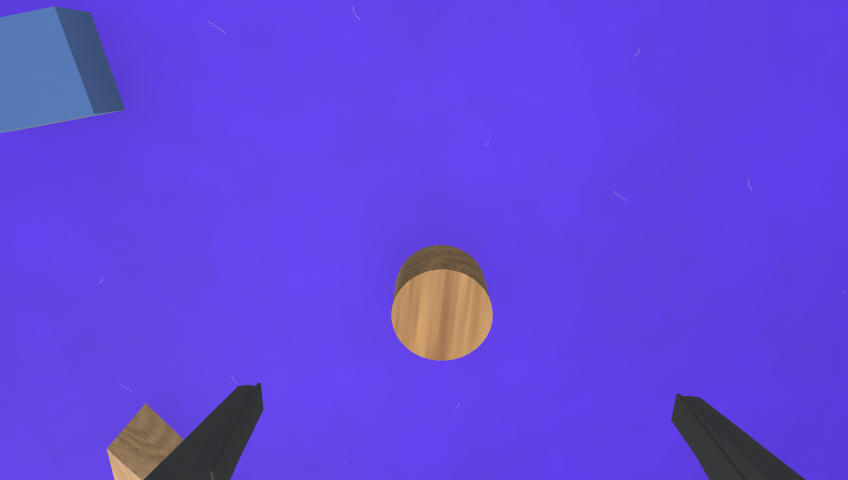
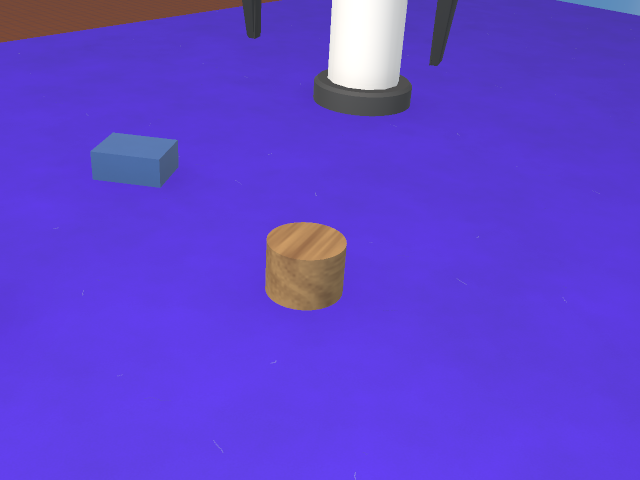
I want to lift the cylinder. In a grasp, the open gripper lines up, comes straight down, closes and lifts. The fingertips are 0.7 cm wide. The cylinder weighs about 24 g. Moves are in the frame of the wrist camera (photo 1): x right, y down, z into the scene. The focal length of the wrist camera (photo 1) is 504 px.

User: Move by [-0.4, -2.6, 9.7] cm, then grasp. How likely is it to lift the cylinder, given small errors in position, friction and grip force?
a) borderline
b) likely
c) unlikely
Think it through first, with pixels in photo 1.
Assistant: Open fingertips: [328, 258] and [545, 263]
Their height above the table: 2.1 cm
Way in: clear.
The fingers overlap it by 0.8 cm from their tips.
They meet a corner or a slope.
That's too steep for friction to hold.
Answer: c

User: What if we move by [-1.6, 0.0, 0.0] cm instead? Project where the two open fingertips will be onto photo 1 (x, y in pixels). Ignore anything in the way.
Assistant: [187, 396] and [598, 406]

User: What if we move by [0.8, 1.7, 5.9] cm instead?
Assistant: [342, 392] and [610, 398]

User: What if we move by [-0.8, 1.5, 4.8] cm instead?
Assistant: [285, 396] and [571, 403]

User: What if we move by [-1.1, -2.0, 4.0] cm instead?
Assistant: [267, 285] and [568, 292]
